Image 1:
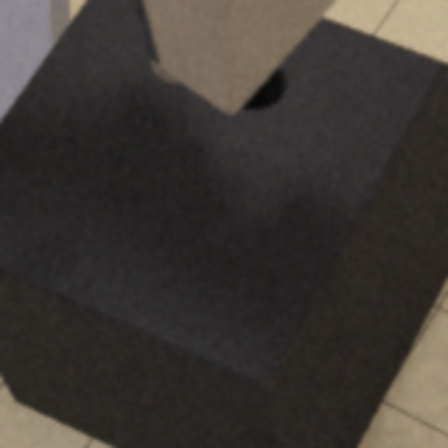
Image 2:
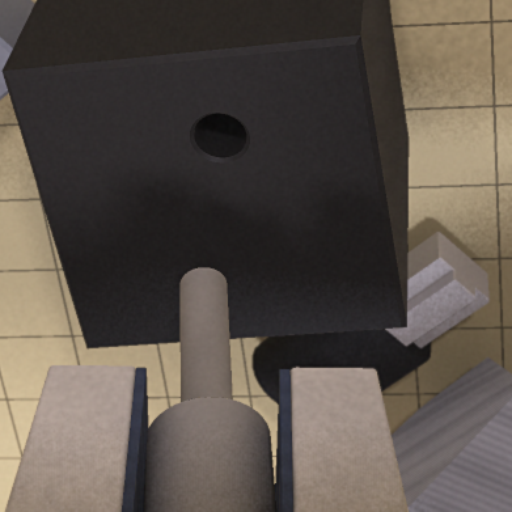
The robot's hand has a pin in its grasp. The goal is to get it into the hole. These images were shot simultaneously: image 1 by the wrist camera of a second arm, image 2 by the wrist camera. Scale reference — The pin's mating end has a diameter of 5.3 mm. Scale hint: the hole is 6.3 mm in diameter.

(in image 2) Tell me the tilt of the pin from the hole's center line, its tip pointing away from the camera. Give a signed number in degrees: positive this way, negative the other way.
-1

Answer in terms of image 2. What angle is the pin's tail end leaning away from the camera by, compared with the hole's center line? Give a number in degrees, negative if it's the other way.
1

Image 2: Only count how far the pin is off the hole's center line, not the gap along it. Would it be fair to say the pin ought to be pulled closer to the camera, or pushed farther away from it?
pulled

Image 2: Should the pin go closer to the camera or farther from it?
Closer

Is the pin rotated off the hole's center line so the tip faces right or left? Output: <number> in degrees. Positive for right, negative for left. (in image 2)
-9

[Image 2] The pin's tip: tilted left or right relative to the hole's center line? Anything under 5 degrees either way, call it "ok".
Left
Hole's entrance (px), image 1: (255, 84)
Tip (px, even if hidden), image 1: (178, 62)
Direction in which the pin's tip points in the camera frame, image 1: [-0.03, 0.42, 0.91]
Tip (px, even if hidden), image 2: (203, 281)
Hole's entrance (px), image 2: (219, 137)
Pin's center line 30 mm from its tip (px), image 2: (210, 501)
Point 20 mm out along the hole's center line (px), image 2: (196, 245)
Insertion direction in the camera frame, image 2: [0.08, -0.49, 0.87]
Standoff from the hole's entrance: 14.9 mm
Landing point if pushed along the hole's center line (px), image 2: (219, 200)
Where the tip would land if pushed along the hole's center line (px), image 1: (201, 142)

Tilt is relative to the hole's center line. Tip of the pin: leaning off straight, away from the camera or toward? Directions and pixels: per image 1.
Away

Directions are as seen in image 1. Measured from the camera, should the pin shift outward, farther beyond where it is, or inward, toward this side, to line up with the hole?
Outward

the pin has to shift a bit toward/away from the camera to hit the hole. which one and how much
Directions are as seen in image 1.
away, 5.6 mm
